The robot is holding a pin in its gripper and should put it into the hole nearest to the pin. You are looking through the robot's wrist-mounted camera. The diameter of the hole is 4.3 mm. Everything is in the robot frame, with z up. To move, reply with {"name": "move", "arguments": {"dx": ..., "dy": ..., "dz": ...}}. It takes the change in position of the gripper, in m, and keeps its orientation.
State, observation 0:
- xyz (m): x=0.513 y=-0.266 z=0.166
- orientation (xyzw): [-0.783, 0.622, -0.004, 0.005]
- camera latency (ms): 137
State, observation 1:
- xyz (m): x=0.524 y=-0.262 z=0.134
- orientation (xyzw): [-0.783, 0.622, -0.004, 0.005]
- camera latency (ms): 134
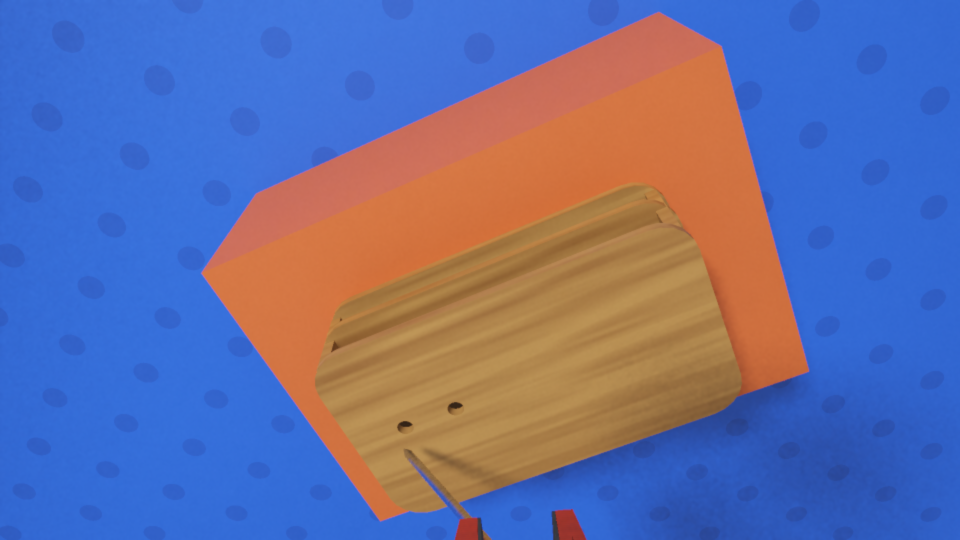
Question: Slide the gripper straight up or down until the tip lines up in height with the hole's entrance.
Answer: {"name": "move", "arguments": {"dx": 0.000, "dy": 0.000, "dz": -0.007}}
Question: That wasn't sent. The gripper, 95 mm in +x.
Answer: {"name": "move", "arguments": {"dx": 0.095, "dy": 0.000, "dz": 0.000}}
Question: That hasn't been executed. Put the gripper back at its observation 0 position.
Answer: {"name": "move", "arguments": {"dx": -0.011, "dy": -0.004, "dz": 0.032}}
